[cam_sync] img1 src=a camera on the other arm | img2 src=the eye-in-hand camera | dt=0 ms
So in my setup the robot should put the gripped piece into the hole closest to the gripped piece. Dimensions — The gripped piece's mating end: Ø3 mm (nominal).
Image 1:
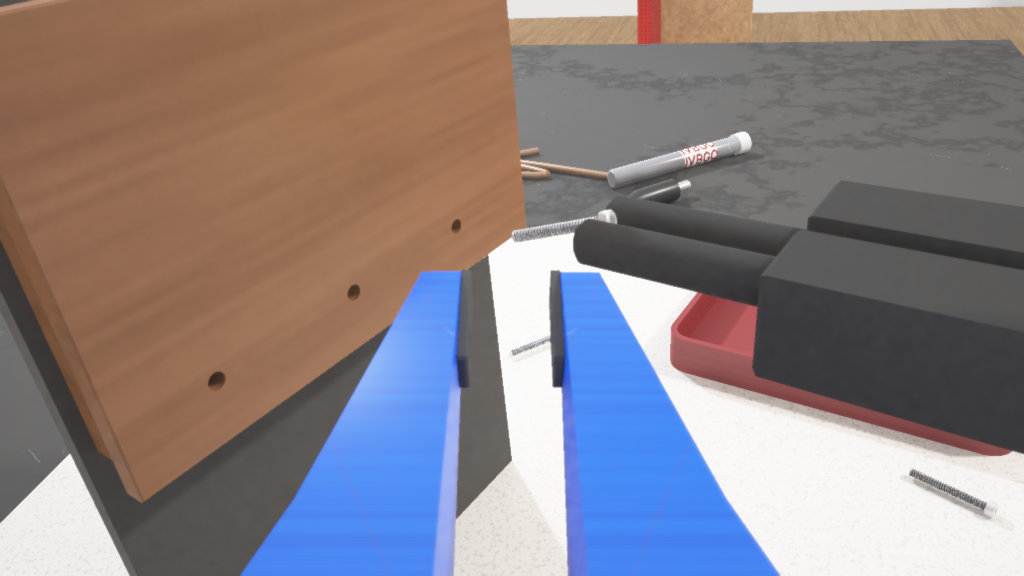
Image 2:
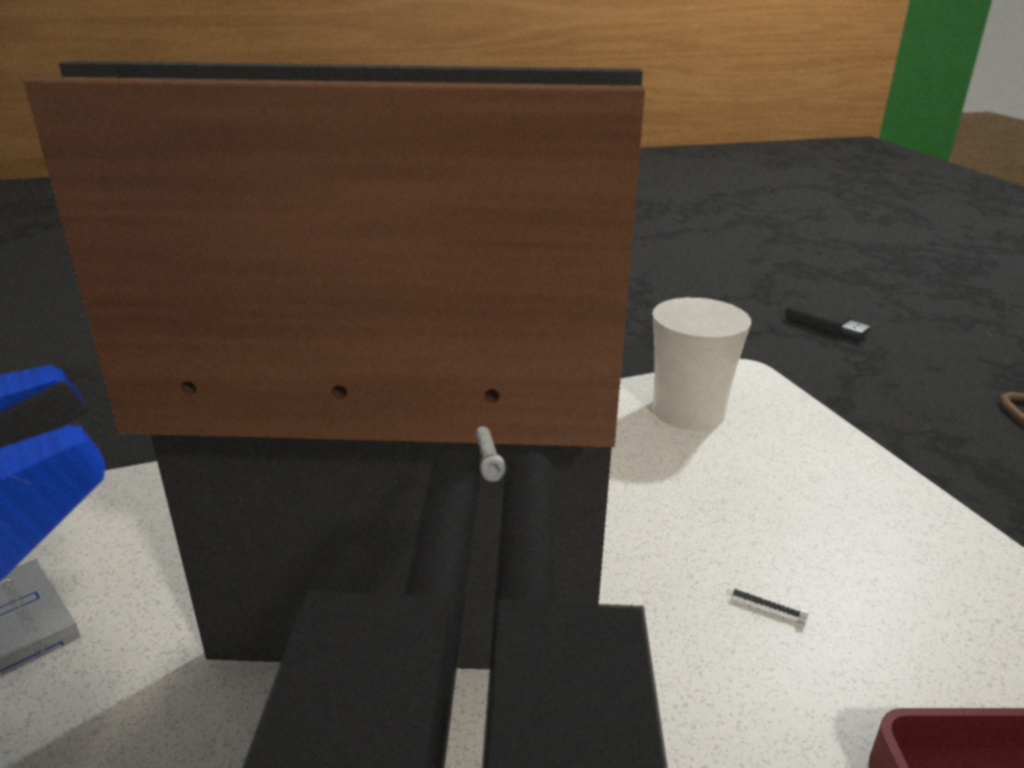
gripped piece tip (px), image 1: [514, 236]
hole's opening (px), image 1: [456, 226]
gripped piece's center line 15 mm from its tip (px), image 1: [570, 227]
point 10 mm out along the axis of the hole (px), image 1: [488, 234]
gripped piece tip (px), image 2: [482, 433]
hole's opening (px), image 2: [491, 396]
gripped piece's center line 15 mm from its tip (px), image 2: [488, 453]
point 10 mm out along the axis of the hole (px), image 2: [489, 418]
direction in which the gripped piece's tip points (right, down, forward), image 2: [-0.11, -0.20, 0.97]
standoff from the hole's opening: 18.4 mm
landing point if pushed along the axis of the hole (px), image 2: [488, 390]
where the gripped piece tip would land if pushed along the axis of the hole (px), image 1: [453, 222]

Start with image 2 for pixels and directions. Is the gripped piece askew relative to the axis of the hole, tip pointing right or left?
left

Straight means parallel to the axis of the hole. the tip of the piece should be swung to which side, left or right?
right

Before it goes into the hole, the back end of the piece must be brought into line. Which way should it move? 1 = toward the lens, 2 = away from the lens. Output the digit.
2

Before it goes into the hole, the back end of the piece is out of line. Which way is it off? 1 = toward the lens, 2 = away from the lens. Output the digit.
1

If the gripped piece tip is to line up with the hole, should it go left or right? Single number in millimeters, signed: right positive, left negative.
1.0

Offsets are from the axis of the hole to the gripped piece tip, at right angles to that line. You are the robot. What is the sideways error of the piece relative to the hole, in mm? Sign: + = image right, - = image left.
-1.0 mm

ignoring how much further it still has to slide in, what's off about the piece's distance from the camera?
it's too close

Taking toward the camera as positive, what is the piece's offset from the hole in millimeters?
1.3 mm

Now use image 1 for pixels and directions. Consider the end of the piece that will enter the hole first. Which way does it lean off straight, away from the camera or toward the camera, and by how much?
Away from the camera, 2°

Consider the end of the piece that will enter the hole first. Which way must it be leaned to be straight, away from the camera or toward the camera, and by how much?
Toward the camera, 2°
